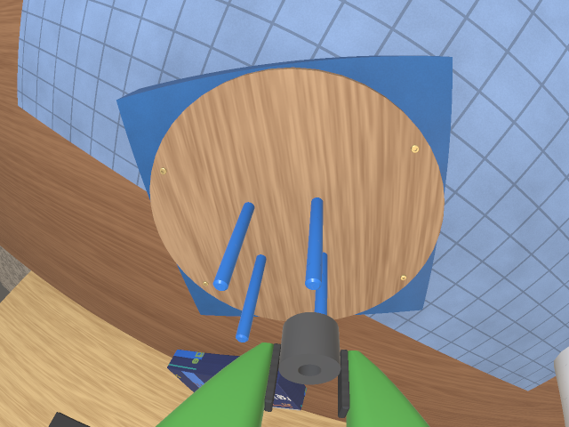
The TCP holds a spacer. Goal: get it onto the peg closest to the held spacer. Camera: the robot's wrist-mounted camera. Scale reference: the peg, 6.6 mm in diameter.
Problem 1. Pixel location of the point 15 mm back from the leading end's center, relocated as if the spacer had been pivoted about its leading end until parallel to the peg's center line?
(308,367)

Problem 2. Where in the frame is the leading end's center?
(310,329)

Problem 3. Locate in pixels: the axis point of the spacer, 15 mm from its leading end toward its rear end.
(309,366)

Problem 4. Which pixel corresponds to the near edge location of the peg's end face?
(313,281)

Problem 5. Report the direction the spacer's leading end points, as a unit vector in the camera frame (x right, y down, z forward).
[0.07, -0.51, 0.86]

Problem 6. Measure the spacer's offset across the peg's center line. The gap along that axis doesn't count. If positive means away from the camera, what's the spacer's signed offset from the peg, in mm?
-1 mm

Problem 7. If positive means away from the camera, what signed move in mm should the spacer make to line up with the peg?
+1 mm

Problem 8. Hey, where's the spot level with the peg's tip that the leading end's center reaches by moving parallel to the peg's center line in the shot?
(313,284)

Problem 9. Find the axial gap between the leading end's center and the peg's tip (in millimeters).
22 mm

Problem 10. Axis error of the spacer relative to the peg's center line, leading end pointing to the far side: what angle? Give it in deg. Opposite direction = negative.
3

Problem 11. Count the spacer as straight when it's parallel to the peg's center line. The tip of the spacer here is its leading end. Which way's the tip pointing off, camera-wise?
Away from the camera.

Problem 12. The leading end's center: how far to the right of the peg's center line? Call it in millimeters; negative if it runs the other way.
0

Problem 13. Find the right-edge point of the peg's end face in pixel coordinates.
(319,286)

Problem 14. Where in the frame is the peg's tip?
(313,286)

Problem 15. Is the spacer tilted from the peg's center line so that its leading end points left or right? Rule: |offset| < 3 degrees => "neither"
neither

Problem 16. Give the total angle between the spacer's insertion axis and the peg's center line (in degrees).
3 degrees
